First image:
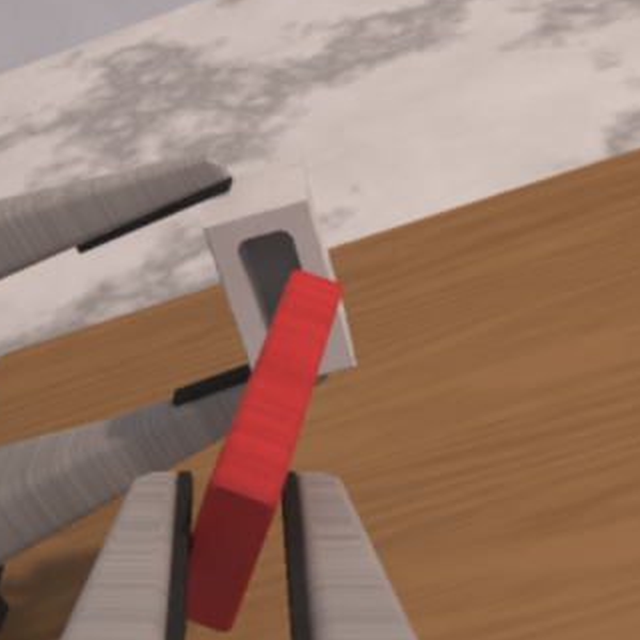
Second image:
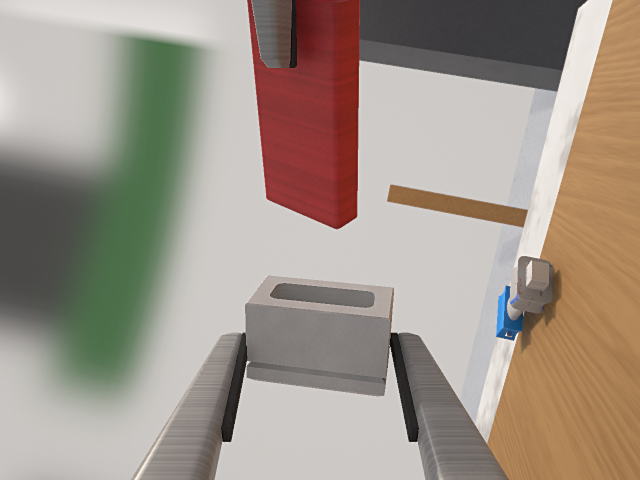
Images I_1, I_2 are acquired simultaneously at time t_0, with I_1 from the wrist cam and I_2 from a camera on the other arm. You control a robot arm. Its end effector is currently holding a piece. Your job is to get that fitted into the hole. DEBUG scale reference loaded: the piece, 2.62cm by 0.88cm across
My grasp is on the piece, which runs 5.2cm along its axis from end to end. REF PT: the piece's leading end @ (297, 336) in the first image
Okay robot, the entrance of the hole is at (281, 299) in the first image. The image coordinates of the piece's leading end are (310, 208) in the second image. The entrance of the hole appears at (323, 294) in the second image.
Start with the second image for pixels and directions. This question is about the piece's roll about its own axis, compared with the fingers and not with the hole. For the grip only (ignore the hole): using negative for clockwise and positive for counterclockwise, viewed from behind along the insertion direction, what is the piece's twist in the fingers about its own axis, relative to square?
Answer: -14°
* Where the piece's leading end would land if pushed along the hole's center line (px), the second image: (308, 289)

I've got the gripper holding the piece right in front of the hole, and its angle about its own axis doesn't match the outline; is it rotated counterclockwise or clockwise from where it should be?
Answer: It's rotated 31° clockwise from where it should be.

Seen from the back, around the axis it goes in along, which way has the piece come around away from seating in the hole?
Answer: Clockwise
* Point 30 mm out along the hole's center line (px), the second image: (326, 186)
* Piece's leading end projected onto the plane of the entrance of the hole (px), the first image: (290, 274)

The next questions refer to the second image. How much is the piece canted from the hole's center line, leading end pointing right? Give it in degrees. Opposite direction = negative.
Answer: 3
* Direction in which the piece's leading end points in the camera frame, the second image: [0.03, 0.84, 0.55]
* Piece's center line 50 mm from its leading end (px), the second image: (301, 3)

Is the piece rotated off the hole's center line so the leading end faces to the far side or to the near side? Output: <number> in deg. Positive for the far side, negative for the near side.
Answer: 15

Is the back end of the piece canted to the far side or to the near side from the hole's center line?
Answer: Near side
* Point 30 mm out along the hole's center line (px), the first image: (290, 384)

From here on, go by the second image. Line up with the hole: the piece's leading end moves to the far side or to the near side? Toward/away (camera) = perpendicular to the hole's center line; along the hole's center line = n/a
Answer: Near side

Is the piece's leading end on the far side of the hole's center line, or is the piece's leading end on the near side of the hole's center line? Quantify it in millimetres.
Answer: Far side, 3.6 mm
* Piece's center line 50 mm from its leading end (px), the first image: (223, 549)
